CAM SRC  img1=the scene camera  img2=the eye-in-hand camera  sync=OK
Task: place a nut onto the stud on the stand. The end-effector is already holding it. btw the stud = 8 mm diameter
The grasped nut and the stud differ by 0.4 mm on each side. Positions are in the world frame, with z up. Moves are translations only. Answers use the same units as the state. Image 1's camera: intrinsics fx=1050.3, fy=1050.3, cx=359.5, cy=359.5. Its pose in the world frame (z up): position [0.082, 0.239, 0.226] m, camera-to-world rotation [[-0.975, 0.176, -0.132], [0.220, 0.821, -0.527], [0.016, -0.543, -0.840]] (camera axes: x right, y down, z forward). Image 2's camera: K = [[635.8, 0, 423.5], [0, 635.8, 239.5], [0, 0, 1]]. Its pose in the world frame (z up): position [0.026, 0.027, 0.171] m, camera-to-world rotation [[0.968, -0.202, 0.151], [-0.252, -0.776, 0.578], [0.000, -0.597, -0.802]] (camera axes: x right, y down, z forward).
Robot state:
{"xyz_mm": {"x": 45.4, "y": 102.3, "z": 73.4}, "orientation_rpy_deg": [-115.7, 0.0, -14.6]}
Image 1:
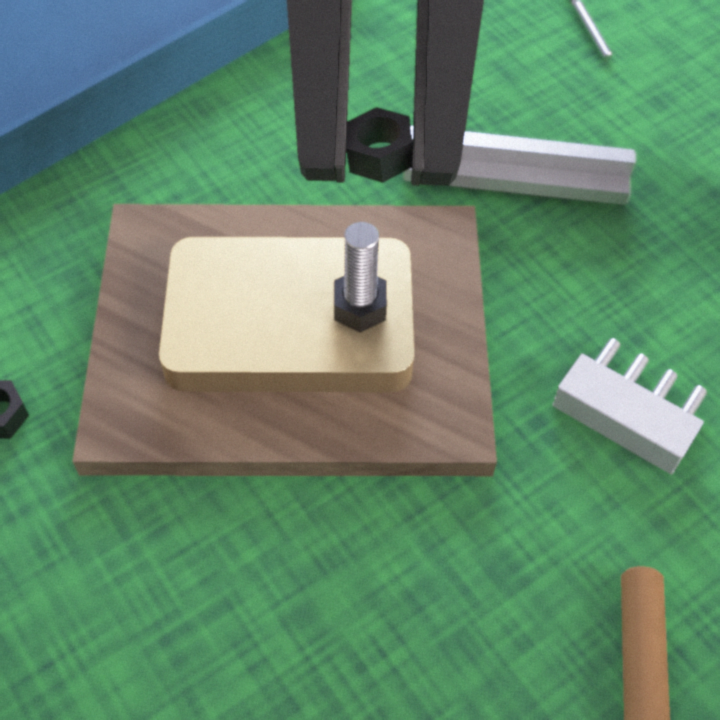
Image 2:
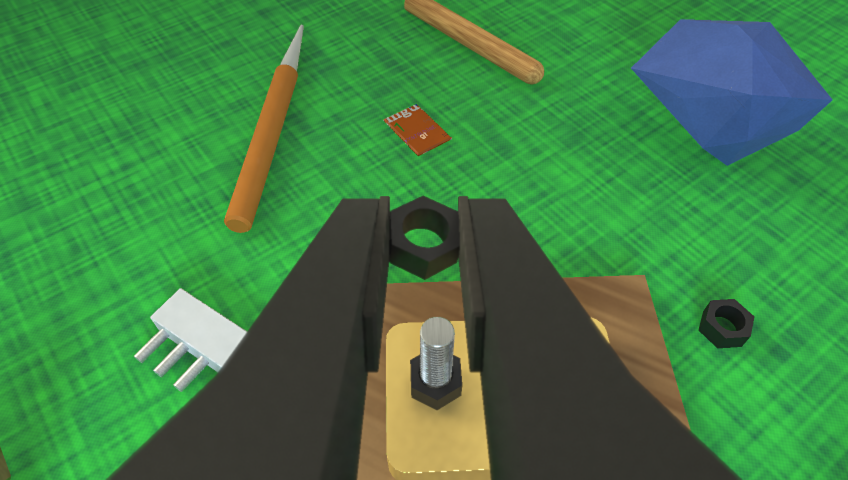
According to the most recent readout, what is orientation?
[-115.7, 0.0, -14.6]
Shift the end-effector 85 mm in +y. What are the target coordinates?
{"x": 45.4, "y": 187.3, "z": 73.4}
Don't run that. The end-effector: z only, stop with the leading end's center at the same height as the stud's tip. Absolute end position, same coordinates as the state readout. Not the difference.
{"x": 45.4, "y": 102.3, "z": 45.7}
